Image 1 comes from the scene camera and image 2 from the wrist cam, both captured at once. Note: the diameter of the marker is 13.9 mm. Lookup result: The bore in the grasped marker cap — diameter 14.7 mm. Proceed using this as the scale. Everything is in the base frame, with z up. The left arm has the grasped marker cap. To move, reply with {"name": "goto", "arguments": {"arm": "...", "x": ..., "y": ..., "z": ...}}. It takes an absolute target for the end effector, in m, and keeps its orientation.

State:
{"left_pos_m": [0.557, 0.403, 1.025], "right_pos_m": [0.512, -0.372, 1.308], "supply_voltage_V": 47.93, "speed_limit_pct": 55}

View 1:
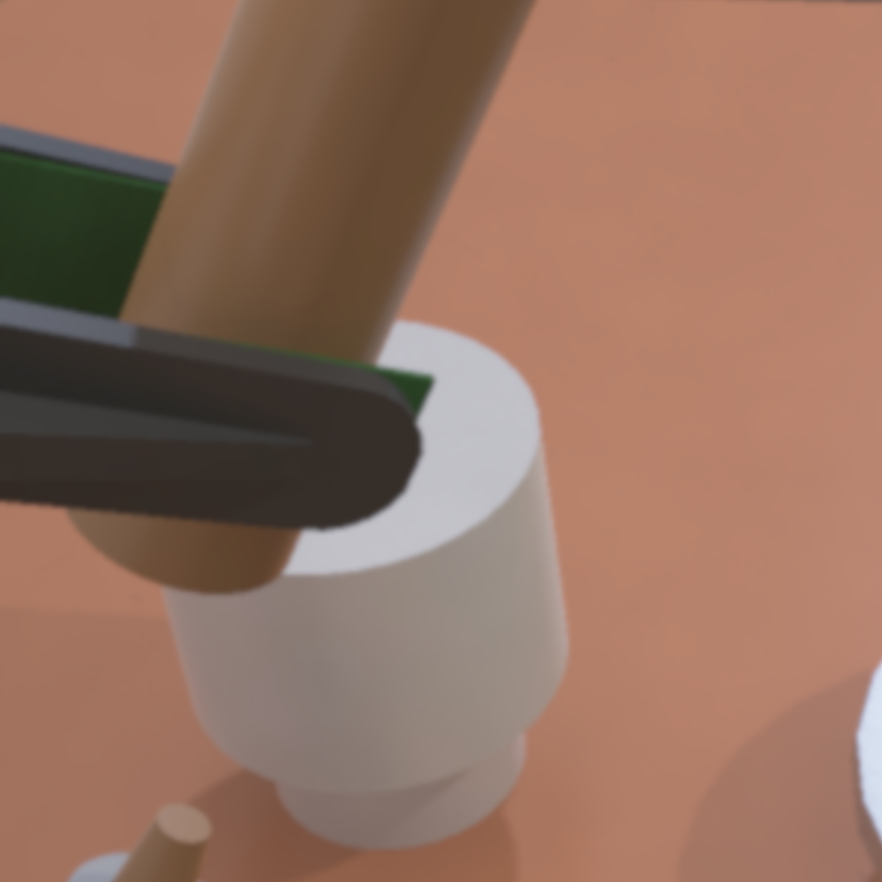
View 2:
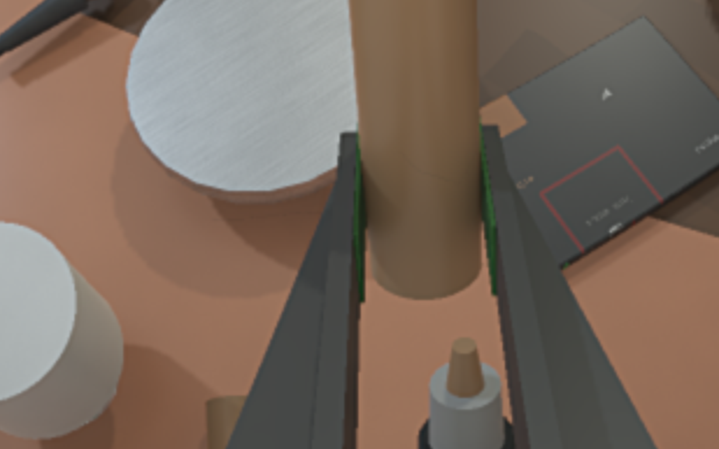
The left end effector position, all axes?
[0.557, 0.403, 1.025]
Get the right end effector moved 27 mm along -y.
{"name": "goto", "arguments": {"arm": "right", "x": 0.512, "y": -0.399, "z": 1.308}}
